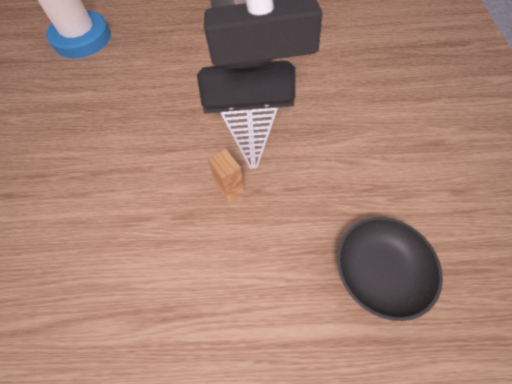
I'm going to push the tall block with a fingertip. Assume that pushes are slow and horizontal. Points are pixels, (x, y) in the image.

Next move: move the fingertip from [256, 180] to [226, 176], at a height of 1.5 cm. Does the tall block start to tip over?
No
